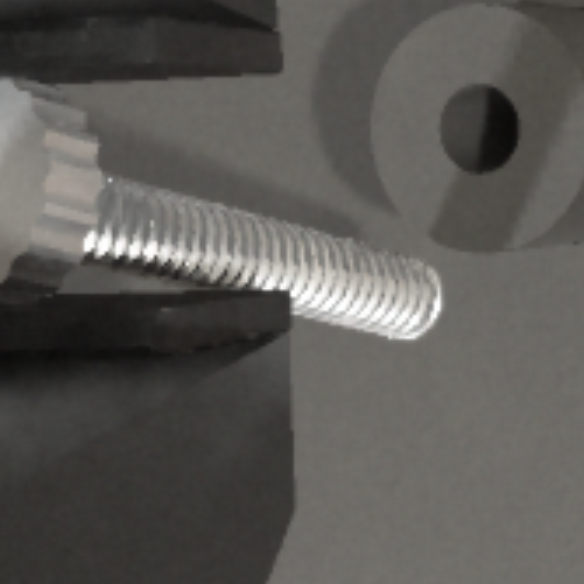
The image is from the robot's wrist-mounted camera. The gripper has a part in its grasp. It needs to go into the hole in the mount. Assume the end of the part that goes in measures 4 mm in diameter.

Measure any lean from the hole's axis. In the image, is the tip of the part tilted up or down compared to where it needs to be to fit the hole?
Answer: down

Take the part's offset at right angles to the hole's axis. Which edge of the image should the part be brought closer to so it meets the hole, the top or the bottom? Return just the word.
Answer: top

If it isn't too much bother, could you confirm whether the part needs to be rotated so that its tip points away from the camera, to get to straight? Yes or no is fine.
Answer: Yes

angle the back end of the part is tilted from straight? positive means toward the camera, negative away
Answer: -8°

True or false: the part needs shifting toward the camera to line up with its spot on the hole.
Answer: True

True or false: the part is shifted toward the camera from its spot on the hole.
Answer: False
